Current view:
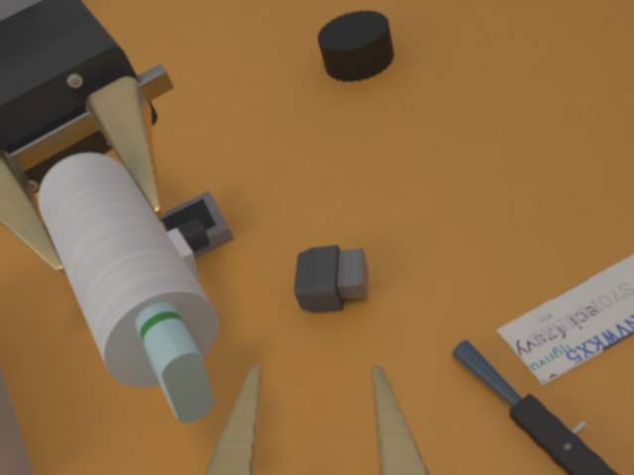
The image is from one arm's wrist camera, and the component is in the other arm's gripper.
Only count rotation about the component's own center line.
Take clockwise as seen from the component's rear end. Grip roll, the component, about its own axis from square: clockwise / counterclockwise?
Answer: counterclockwise
